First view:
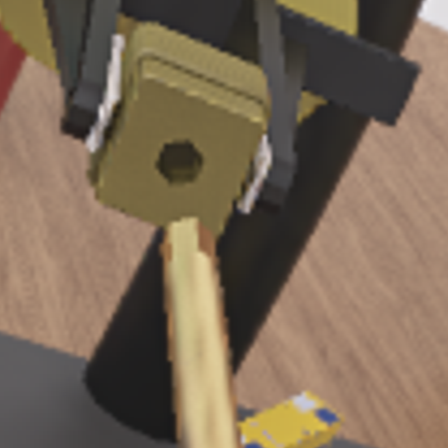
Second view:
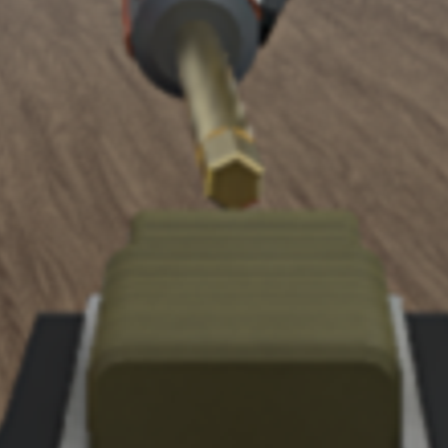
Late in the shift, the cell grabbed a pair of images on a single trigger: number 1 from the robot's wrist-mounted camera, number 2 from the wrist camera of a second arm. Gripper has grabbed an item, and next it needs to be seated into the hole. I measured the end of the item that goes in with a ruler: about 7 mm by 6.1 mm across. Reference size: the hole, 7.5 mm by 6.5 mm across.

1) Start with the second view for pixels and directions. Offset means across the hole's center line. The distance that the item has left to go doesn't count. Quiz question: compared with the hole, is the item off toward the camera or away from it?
Away from it
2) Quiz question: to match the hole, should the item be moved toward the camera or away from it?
Toward it
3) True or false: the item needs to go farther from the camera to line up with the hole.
False
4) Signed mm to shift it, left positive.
-1.0 mm
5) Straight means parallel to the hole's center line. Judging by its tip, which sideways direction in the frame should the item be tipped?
Left
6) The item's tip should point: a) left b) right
a
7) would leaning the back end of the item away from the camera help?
no
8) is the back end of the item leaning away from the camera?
yes
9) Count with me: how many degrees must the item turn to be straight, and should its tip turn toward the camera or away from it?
7 degrees, away from the camera.
